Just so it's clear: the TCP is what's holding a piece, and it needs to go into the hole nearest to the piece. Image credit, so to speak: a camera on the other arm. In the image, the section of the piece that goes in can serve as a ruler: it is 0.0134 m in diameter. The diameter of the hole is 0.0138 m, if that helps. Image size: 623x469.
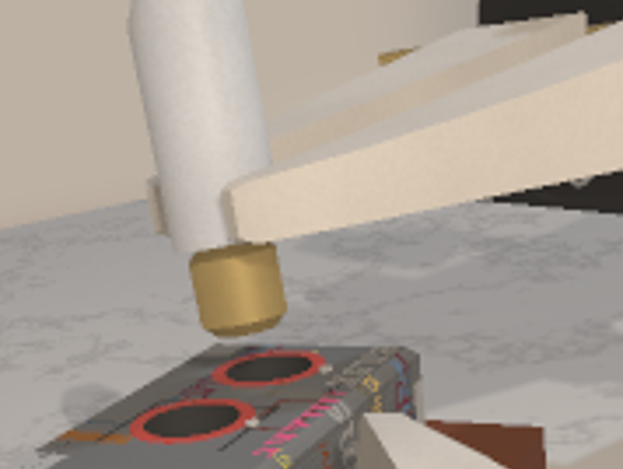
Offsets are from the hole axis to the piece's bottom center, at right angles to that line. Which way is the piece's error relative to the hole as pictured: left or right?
Left

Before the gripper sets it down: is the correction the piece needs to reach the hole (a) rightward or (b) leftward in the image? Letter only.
a

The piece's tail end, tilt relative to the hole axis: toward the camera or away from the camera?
away

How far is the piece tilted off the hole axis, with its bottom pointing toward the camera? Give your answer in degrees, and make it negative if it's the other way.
6

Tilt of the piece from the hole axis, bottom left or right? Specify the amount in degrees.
right, 4°

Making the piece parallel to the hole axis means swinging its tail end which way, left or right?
right
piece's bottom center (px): (246, 330)
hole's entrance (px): (268, 368)
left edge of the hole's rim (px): (224, 374)
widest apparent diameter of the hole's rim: 88 px
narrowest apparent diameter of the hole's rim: 25 px
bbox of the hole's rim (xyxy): [225, 355, 312, 382]
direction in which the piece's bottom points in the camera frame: [0.21, 0.96, 0.18]
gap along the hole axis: 7.1 mm
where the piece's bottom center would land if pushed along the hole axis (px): (252, 374)
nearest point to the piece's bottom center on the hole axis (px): (263, 324)
